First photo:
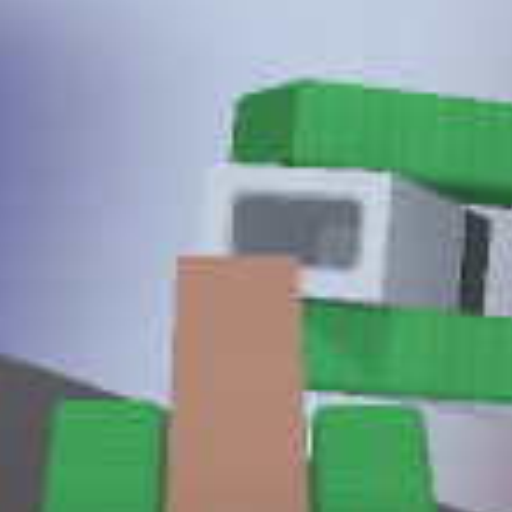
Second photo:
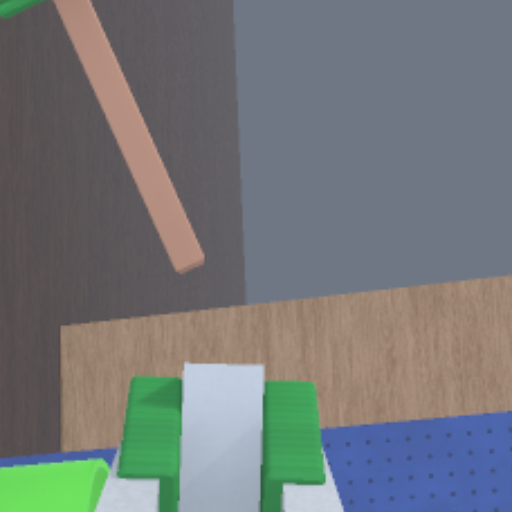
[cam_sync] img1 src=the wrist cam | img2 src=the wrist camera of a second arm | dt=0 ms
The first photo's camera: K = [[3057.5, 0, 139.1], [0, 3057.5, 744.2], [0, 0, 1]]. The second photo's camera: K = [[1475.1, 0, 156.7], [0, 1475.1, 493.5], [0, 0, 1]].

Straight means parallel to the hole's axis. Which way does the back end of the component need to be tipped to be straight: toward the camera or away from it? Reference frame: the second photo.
The back end needs to be tipped away from the camera.
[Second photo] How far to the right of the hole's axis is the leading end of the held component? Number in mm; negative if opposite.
-4.2
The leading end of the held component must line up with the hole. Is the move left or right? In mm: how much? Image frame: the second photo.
4.2 mm right
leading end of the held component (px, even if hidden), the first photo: [237, 278]
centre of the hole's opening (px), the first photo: [293, 231]
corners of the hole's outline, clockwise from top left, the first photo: [232, 193], [360, 200], [354, 269], [226, 261]
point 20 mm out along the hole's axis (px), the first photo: [215, 204]
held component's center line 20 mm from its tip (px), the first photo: [237, 408]
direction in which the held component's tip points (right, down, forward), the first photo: [0.03, -0.53, 0.85]
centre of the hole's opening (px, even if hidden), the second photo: [223, 372]
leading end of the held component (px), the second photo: [190, 266]
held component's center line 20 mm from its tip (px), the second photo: [118, 105]
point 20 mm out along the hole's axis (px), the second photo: [228, 201]
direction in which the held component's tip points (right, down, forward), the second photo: [0.42, 0.88, 0.22]
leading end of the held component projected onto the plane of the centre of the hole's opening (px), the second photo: [187, 371]
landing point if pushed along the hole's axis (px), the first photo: [284, 290]
